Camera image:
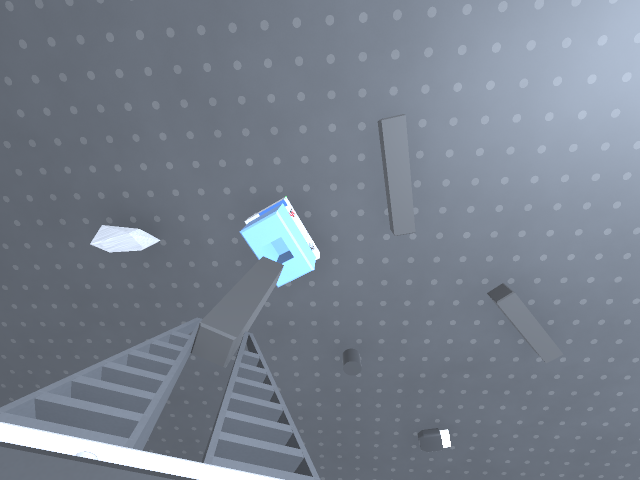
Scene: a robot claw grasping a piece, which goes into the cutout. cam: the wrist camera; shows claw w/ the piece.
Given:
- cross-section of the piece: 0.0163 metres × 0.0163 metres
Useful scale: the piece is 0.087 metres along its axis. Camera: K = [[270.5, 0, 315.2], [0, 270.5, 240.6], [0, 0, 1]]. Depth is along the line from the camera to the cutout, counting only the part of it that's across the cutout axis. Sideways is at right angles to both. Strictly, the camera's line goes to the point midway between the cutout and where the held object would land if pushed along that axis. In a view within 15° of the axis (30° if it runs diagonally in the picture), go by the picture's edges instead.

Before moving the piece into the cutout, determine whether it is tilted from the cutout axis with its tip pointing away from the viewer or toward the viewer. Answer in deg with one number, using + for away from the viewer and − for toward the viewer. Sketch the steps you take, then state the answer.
If it were straight, the piece would be seen about 29° from end-on
It's seen about 26° from end-on
Its back end leans 29 - 26 = 3° toward the viewer, so its tip points away from the viewer
So: 3

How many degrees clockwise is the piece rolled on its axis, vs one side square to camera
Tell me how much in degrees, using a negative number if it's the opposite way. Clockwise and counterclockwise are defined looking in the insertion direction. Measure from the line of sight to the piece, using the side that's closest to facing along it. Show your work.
Across its tip, its midline runs from [260, 265] to [279, 273]
Square to the camera, that would run from [261, 263] to [278, 275]
So it's rolled about 14° anticlockwise
So: -14

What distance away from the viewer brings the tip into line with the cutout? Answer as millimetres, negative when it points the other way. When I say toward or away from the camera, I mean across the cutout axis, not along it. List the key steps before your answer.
Tip at [270, 269], cutout at [277, 252]
Gap along the axis ≈ 11.8 mm
Pushed straight in, it lands at [273, 262]
Its miss has a component of 10.8 px away from the viewer
Scale that way ≈ 1.19 px/mm
Offset = 10.8 / 1.19 = 9.1 mm
So: -9.1

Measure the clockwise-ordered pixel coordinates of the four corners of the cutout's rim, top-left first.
[260, 248], [281, 236], [294, 257], [273, 267]

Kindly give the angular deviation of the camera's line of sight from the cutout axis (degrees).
26

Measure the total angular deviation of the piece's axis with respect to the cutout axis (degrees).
6
